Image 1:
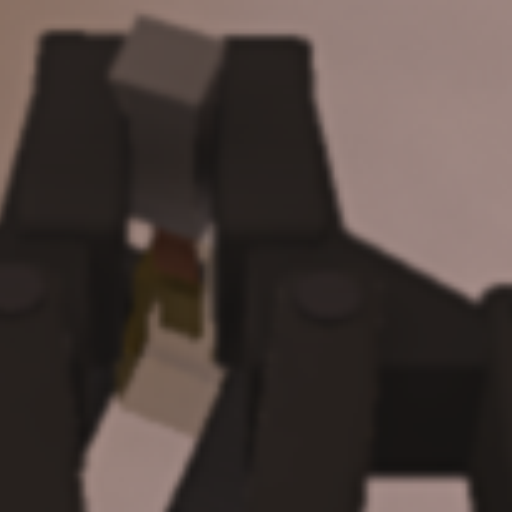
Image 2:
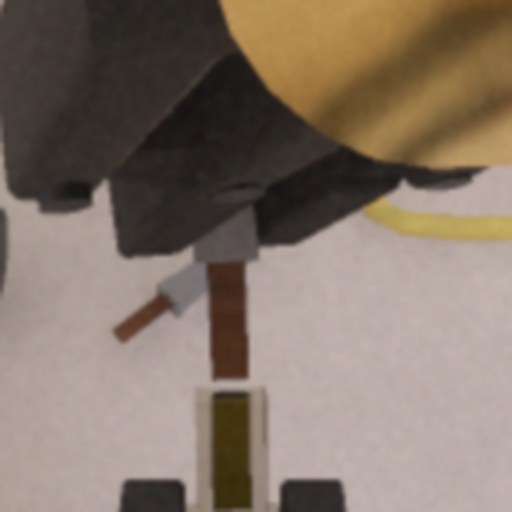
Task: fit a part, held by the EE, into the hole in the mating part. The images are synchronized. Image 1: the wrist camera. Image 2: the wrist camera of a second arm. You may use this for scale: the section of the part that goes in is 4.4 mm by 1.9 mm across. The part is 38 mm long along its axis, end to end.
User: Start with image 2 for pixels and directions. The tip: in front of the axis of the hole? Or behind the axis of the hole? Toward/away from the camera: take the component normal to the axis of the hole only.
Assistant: In front
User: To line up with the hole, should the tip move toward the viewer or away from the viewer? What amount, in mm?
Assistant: Away, 1 mm
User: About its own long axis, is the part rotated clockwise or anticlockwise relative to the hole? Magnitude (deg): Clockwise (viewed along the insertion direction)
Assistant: Unclear from this view: probably between 6 degrees clockwise and 21 degrees anticlockwise. A closer look or another angle would help.
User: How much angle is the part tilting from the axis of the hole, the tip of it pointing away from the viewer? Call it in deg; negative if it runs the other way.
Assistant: 2
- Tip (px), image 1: (179, 268)
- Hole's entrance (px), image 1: (185, 265)
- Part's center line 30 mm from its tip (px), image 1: (170, 110)
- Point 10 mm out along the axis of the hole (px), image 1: (187, 217)
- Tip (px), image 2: (230, 378)
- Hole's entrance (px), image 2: (230, 393)
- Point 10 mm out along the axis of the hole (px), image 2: (229, 309)
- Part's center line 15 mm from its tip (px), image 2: (225, 249)
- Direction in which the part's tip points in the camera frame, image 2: [0.03, 0.95, 0.30]
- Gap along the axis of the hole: 2 mm
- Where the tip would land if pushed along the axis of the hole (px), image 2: (230, 397)
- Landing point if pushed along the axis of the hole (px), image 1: (178, 278)
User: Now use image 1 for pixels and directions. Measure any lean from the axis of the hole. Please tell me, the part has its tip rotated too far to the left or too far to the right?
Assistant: Too far to the right.
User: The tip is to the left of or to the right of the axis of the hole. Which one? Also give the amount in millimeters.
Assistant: Left, 1 mm
